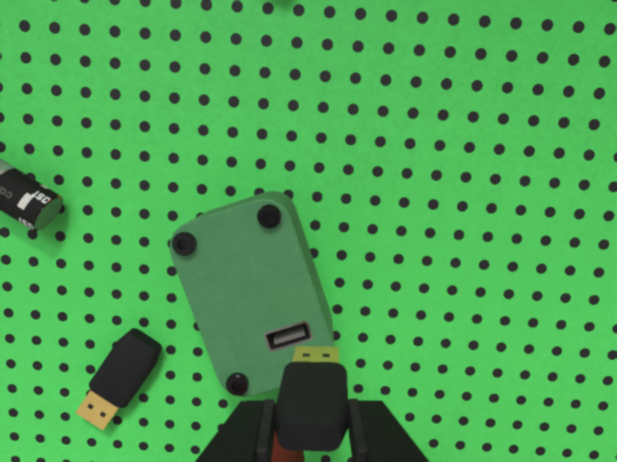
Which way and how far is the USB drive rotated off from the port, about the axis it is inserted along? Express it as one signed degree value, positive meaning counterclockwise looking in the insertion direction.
-18°
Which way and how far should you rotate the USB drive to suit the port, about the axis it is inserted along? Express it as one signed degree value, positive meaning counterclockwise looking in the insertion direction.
+18°
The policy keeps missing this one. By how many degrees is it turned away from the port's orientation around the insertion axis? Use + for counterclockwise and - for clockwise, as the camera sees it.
-18°
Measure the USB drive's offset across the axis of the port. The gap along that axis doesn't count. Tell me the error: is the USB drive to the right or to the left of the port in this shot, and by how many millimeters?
To the right, 8.7 millimeters
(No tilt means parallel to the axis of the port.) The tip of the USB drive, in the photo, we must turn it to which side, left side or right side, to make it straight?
left
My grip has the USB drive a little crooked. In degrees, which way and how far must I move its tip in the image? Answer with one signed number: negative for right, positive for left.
2°
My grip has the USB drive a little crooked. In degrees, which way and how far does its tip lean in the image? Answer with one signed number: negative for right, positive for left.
-2°
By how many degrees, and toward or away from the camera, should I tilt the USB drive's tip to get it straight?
2 degrees, away from the camera.
